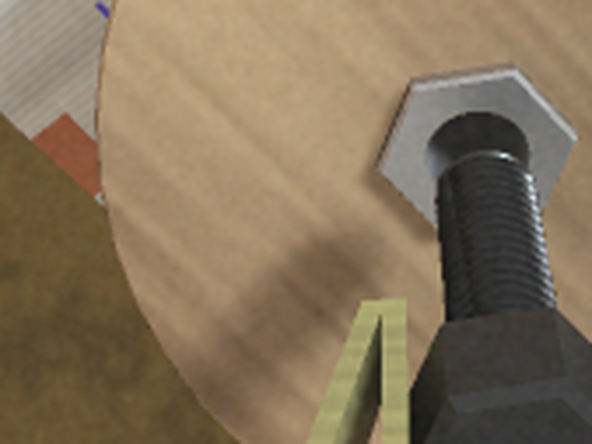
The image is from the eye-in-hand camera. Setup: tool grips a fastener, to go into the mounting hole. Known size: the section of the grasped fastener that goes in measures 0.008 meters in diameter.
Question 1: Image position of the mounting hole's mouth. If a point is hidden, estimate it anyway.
[477, 156]

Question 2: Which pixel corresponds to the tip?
[485, 190]

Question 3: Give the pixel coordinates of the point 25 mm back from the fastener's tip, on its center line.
[514, 411]

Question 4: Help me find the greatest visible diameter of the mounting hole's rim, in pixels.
105 px

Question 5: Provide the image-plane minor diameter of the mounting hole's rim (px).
89 px

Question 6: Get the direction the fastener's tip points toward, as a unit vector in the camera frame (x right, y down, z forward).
[-0.03, -0.47, 0.88]

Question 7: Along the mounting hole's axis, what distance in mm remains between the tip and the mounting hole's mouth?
9.0 mm

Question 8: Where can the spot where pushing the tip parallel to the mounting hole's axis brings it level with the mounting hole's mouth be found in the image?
[479, 131]

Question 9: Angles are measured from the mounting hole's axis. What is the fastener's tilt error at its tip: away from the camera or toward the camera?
The tip is off by 2° toward the camera.

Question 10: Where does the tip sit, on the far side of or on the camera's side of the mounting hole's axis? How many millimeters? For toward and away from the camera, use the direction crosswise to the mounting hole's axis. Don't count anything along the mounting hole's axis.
camera's side, 2.4 mm

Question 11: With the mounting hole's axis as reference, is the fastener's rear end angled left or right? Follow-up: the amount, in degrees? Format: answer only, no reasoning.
right, 1 degree

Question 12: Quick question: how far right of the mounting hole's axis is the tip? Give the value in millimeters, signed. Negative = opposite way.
0.3

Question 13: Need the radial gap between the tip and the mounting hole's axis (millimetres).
2.4 mm
